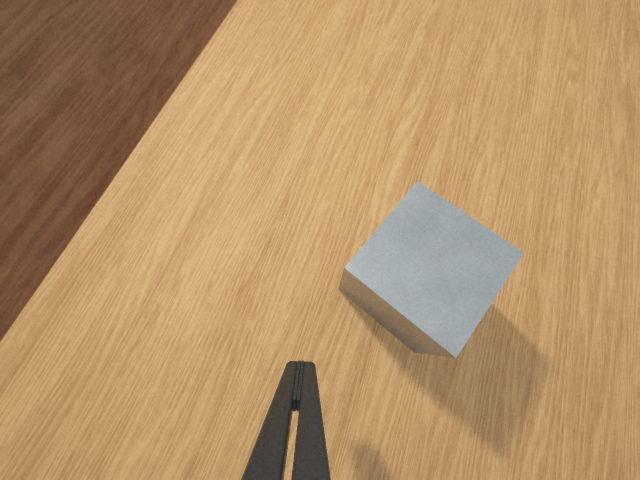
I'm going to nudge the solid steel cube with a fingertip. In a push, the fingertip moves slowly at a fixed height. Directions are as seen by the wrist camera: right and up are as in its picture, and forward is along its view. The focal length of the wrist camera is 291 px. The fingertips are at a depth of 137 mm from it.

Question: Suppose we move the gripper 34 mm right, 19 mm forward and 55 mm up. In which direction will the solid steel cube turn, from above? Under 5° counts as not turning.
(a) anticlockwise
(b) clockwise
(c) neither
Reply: b
